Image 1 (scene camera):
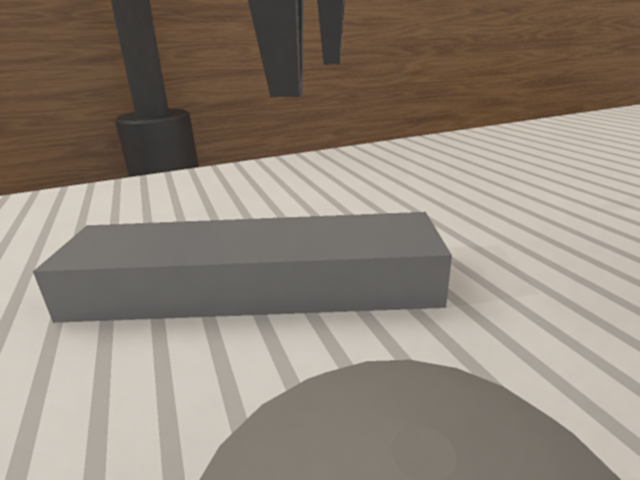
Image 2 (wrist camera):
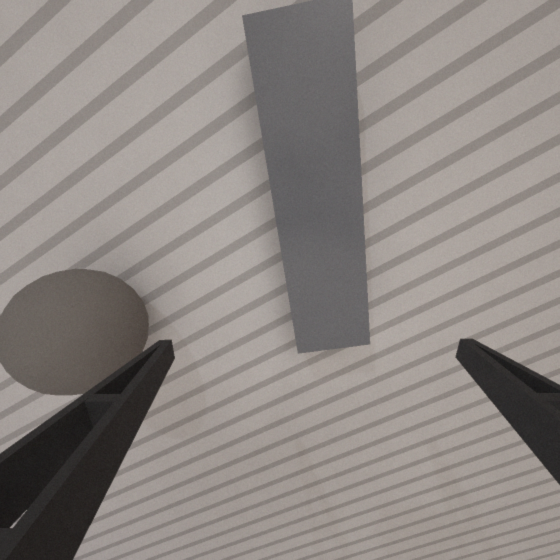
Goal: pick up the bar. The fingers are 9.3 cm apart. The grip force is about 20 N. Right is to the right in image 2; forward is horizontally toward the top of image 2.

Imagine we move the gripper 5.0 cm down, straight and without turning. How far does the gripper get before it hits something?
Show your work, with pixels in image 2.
Path of the gripper's tip: (314, 348) to (303, 288)
Height above the table: 9.3 cm to 4.3 cm
Nothing is in the way.
Answer: All the way
